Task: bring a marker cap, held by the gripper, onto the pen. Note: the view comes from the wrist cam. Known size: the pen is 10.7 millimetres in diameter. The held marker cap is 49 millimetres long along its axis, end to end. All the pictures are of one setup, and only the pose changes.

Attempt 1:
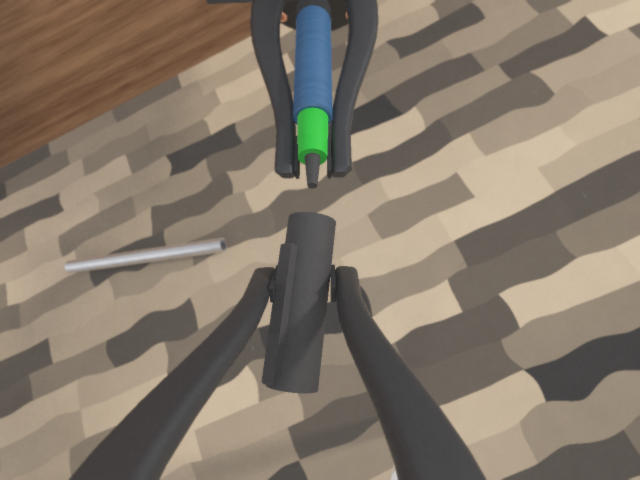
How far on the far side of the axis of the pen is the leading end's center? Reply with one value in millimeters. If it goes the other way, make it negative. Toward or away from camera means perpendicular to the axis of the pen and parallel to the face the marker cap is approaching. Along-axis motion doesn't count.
2
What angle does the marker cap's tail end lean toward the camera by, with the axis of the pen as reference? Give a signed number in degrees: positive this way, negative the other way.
-10
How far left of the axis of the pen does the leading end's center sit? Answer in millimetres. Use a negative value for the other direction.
0
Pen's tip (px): (312, 185)
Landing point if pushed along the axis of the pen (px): (312, 188)

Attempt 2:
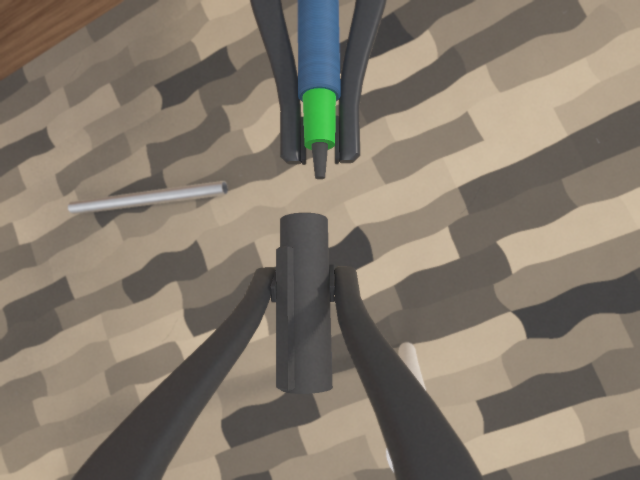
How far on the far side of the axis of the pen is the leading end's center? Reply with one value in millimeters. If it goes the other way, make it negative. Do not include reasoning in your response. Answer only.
1
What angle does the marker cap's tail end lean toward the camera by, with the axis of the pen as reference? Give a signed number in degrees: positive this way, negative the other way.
4
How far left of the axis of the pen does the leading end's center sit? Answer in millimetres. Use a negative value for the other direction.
5
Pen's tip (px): (320, 177)
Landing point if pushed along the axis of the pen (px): (303, 178)

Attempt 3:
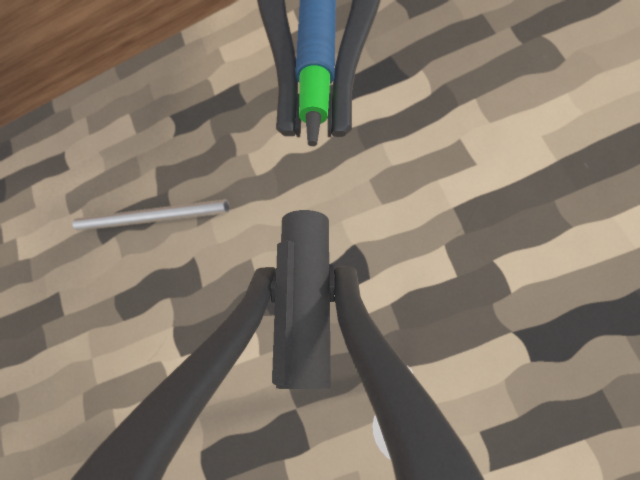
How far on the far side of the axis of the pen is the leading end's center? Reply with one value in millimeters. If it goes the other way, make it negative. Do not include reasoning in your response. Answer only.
4
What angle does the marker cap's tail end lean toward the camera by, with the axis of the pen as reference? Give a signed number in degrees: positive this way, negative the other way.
2
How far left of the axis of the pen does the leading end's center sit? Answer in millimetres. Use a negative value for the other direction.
1
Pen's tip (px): (312, 143)
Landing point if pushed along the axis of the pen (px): (308, 149)

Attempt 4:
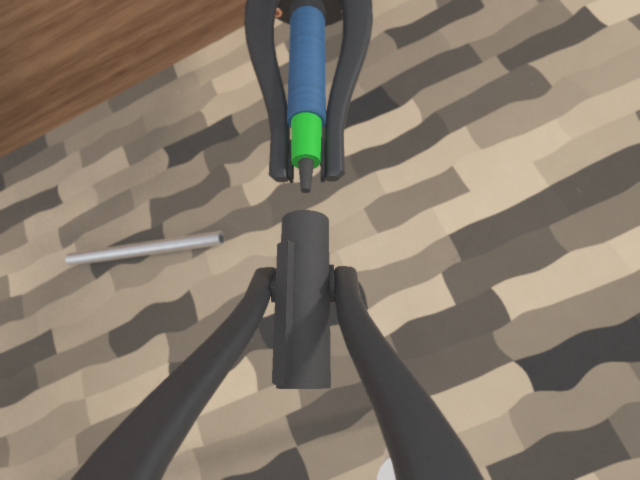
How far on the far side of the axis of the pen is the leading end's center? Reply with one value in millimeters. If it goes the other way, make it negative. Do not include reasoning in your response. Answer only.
0
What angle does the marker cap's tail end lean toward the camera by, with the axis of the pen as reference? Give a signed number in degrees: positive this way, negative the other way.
0
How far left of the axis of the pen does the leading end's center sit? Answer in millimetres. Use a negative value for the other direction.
0
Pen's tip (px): (305, 190)
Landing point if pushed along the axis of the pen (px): (305, 190)

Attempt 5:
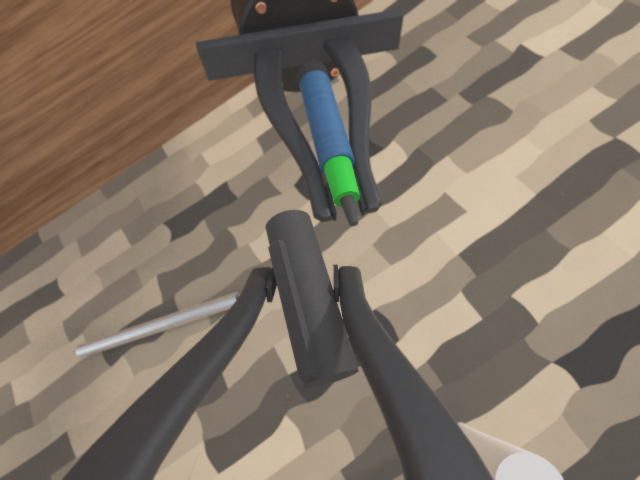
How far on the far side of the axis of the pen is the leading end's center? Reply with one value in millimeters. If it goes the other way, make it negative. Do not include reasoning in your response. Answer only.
-11
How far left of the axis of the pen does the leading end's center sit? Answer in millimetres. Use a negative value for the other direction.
21
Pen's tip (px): (353, 223)
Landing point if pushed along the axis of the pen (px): (287, 221)

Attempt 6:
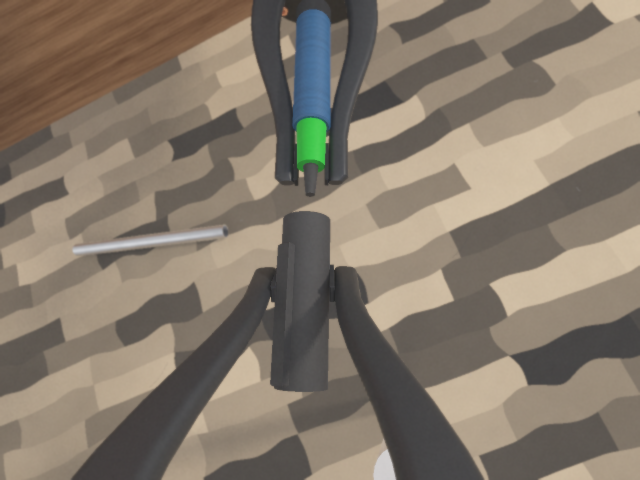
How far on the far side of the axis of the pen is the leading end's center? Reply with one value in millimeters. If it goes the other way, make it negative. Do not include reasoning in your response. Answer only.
-6
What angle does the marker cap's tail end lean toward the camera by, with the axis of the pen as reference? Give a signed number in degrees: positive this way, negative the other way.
-2
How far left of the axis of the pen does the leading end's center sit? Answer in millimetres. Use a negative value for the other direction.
1
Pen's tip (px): (310, 194)
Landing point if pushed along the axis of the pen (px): (307, 187)

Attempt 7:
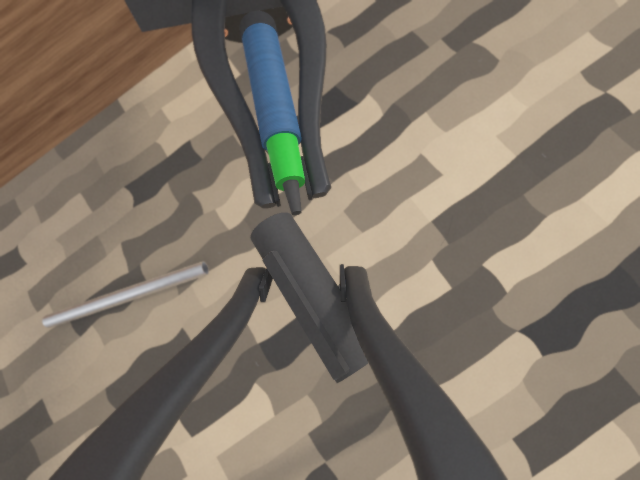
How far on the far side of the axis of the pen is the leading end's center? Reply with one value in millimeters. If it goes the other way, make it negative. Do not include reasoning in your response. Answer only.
1
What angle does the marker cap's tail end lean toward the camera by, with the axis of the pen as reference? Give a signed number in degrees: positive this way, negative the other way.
0
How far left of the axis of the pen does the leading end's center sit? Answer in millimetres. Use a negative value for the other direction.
9
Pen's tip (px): (296, 213)
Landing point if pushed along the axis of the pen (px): (269, 219)

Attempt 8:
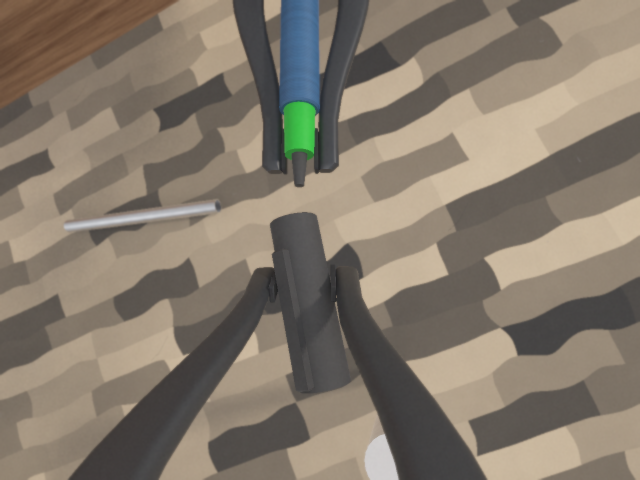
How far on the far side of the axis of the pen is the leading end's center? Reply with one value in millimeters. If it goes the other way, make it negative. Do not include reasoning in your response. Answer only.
-3
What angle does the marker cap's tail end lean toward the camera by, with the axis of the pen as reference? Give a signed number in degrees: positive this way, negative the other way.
1
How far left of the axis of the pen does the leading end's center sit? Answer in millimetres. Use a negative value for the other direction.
2
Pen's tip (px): (299, 185)
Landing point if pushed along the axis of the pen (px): (293, 182)
